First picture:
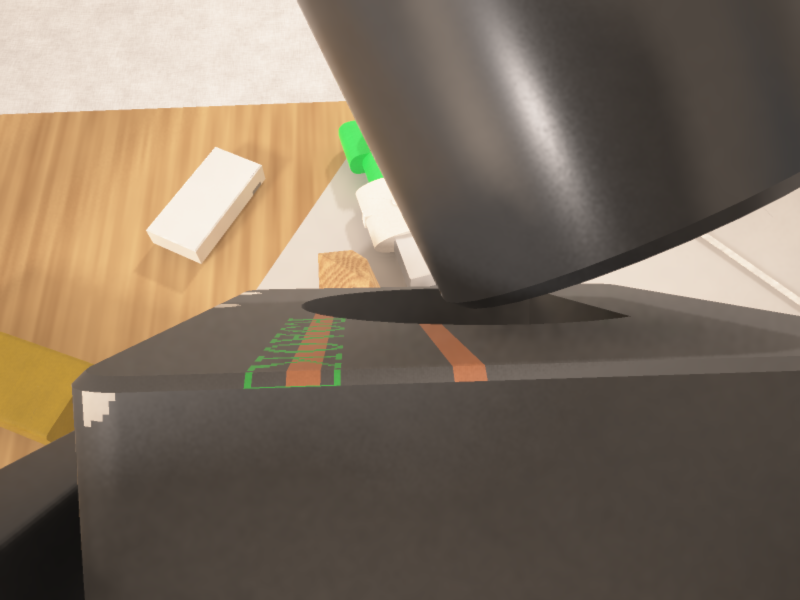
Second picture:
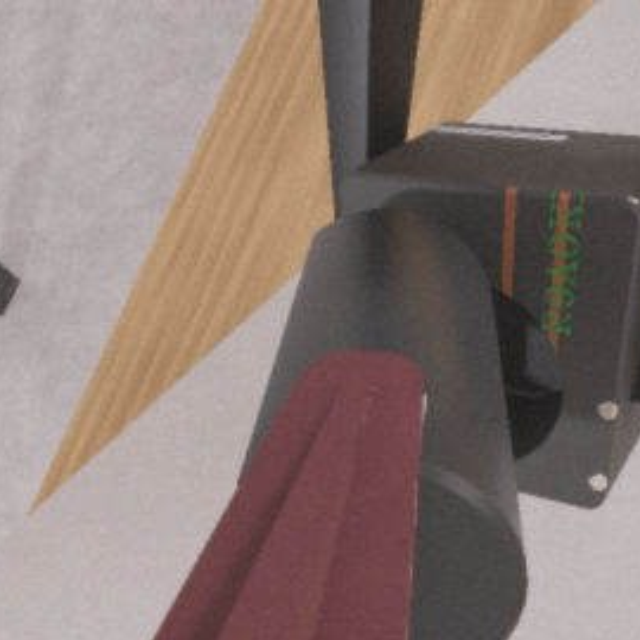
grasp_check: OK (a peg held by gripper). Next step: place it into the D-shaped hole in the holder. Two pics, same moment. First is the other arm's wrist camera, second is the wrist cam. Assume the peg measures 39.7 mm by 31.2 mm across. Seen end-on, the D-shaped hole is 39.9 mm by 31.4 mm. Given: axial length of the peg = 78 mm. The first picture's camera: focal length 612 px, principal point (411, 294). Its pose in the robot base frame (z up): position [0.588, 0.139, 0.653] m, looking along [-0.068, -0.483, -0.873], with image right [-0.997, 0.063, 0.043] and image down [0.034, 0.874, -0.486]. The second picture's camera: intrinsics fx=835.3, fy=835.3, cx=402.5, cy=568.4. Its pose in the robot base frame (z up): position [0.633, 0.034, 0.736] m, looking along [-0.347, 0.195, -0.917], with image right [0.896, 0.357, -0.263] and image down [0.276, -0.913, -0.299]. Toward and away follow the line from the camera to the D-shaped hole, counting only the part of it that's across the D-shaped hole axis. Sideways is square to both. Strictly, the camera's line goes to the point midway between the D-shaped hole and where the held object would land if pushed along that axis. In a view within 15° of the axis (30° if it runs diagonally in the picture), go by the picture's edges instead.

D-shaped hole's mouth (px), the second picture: (467, 378)
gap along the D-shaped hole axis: 9.1 mm
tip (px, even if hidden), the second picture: (386, 316)
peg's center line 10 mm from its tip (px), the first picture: (594, 119)
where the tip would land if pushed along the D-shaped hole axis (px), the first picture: (636, 313)
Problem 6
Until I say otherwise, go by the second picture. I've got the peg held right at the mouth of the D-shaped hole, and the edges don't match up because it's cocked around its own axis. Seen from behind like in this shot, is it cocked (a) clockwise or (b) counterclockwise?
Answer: b
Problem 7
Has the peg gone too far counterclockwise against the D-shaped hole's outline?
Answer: Yes
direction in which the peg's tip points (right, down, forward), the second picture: [0.03, -0.65, 0.76]
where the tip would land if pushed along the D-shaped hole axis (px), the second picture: (408, 298)
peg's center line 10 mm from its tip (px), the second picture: (384, 339)
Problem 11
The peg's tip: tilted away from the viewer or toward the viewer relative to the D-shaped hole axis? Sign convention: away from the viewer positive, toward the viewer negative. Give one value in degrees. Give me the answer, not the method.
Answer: 18
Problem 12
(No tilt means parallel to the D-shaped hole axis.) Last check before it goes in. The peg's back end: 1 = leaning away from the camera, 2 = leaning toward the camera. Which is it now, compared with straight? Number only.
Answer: 2
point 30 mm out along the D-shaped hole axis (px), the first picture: (473, 35)
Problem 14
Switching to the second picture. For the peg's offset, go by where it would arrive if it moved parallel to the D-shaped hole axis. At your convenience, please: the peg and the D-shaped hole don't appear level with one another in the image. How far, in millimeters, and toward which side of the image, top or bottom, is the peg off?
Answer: Toward the top, 19.3 mm
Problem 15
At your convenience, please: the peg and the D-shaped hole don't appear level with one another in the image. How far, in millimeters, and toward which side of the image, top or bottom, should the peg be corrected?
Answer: Toward the bottom, 19.3 mm
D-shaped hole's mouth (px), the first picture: (474, 301)
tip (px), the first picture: (638, 217)
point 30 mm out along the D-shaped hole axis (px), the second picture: (398, 451)
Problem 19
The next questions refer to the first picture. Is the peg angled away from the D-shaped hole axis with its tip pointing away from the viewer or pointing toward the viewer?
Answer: away
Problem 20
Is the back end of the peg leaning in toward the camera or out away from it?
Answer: toward
